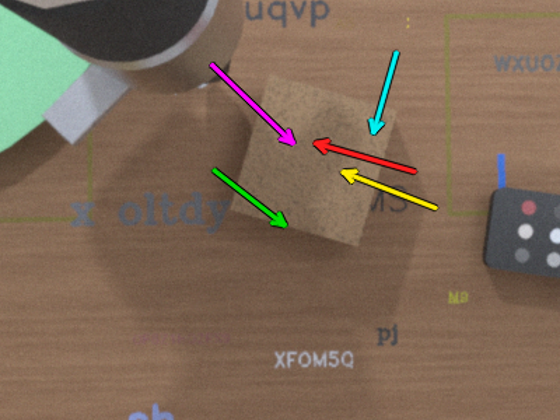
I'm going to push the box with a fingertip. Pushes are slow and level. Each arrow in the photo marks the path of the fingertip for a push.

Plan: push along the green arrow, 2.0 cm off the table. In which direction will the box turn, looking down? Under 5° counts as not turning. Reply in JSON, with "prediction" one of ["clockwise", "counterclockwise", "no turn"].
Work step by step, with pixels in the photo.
The push goes from (214, 170) to (284, 225).
In the photo, it goes mostly right.
The center of mass is at (316, 163).
The push's line passes below the center of mass.
Pushing right, below the center of mass, turns it counterclockwise.
Answer: {"prediction": "counterclockwise"}
